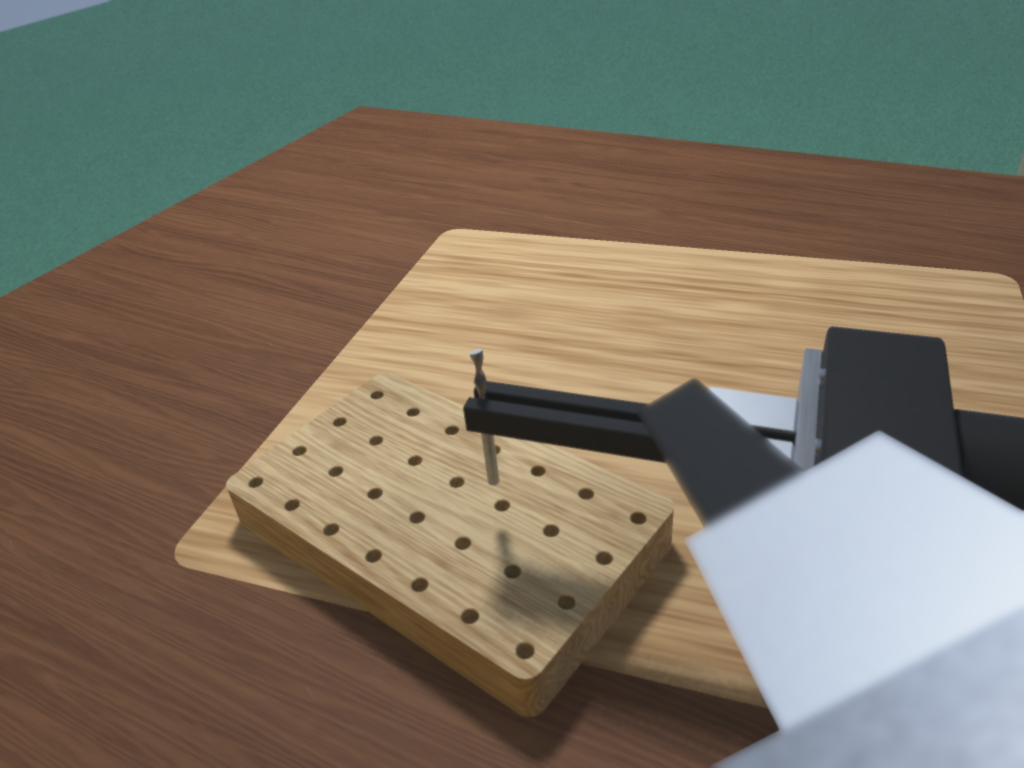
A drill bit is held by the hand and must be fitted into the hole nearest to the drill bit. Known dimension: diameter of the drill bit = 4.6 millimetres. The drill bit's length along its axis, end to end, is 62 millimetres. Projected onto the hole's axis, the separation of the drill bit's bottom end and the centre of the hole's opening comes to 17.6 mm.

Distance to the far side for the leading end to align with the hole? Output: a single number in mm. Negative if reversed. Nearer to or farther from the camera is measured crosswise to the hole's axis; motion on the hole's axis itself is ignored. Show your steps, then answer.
Leading end at (493, 482), hole at (502, 505)
Gap along the axis ≈ 17.6 mm
Pushed straight in, it lands at (497, 514)
Its miss has a component of 8.5 px to the near side
Scale that way ≈ 1.8 px/mm
Offset = 8.5 / 1.8 = 4.7 mm
Answer: 4.7
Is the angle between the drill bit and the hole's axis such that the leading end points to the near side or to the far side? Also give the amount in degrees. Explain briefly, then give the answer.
If it were straight, the drill bit would be seen about 47° from end-on
It's seen about 46° from end-on
Its top leans 47 - 46 = 1° to the near side, so its leading end points to the far side
Answer: far side, 1°
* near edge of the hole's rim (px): (502, 510)
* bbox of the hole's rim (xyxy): [494, 499, 509, 510]
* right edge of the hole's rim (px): (509, 504)
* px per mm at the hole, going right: 2.5
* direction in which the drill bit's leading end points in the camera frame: [0.08, 0.79, 0.61]
